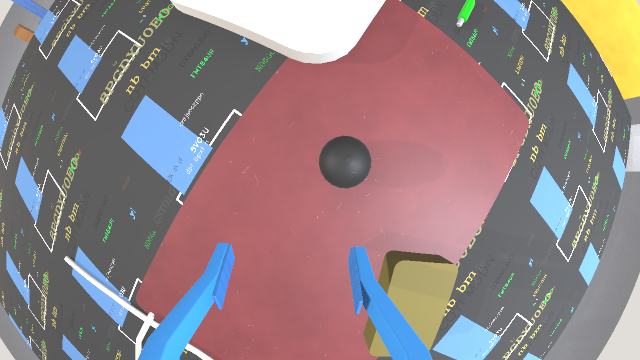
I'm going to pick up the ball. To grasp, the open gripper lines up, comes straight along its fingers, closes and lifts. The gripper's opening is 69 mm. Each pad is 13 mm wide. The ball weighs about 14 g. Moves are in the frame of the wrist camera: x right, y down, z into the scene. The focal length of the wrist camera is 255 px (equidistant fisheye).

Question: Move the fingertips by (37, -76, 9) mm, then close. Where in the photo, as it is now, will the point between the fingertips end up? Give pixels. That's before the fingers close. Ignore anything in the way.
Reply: (352, 126)

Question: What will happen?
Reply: The fingers miss it, and close on air.
